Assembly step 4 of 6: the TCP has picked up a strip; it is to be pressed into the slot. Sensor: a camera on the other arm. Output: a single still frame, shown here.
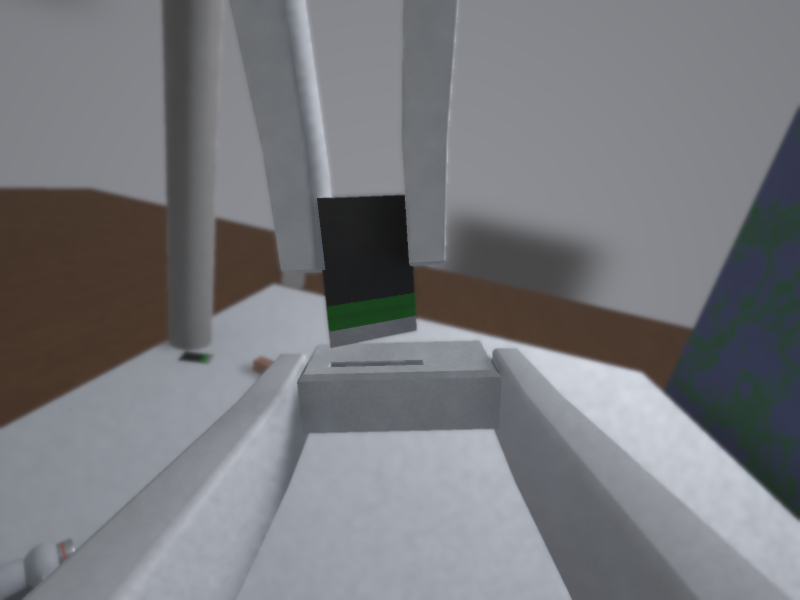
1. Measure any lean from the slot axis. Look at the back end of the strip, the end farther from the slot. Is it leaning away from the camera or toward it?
Away
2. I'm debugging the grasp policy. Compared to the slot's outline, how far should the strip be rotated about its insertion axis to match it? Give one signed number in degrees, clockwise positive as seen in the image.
25°
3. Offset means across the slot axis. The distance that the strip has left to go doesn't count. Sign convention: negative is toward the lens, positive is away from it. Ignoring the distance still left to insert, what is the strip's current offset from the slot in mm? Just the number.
-2.6
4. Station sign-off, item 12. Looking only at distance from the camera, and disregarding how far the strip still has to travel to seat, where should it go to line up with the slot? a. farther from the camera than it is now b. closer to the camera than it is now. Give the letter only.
a
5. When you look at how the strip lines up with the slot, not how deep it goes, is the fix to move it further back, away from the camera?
Yes
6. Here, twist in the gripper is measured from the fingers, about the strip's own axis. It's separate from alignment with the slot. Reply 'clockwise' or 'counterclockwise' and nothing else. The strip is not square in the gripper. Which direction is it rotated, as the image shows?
counterclockwise
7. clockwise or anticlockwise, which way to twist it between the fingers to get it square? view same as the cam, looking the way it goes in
clockwise
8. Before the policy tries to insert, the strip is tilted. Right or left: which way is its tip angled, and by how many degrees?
Right, 2 degrees
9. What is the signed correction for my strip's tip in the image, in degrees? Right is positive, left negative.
-2°
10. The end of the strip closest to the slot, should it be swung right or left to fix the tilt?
It should be swung left.
